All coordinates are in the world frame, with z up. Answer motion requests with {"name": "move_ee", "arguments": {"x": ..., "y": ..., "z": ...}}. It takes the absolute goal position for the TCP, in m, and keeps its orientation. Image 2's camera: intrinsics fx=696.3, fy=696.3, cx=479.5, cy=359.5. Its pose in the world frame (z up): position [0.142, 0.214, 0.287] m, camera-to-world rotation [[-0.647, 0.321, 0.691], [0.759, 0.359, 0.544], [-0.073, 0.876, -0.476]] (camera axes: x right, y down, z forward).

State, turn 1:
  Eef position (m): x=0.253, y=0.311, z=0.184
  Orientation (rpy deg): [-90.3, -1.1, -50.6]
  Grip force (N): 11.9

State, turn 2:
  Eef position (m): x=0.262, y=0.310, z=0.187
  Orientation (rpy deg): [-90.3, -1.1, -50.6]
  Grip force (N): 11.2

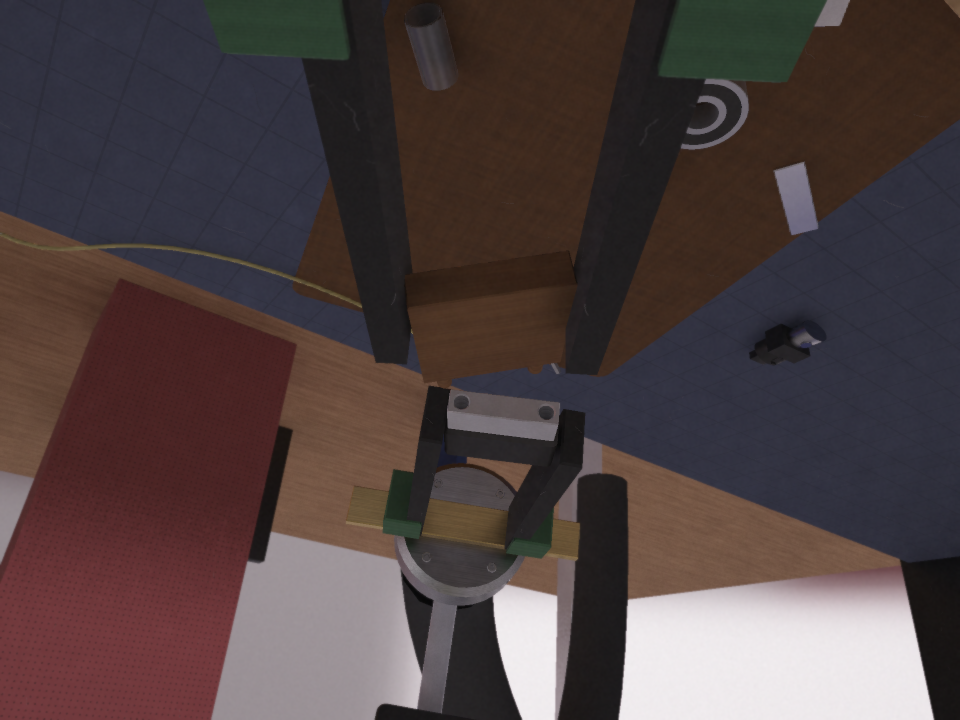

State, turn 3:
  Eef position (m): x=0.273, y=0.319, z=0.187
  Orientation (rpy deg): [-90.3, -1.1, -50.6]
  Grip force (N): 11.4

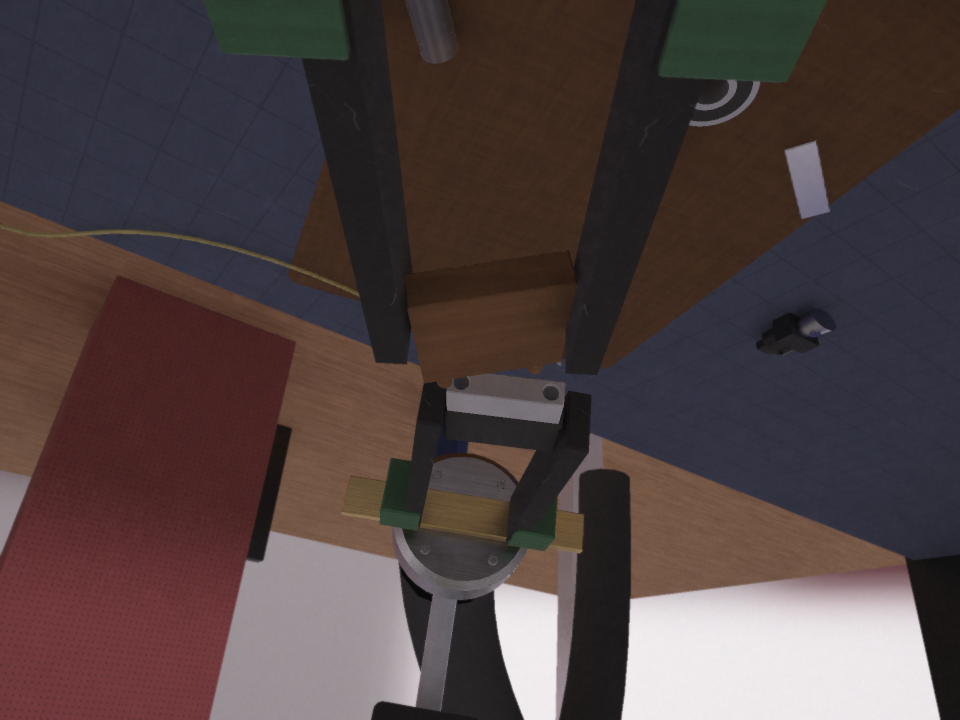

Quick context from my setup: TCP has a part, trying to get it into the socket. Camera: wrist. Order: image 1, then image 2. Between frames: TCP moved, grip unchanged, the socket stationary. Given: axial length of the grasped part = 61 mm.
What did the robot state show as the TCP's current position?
x=0.273, y=0.319, z=0.187

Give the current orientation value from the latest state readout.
[-90.3, -1.1, -50.6]

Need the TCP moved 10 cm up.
{"name": "move_ee", "arguments": {"x": 0.273, "y": 0.319, "z": 0.287}}
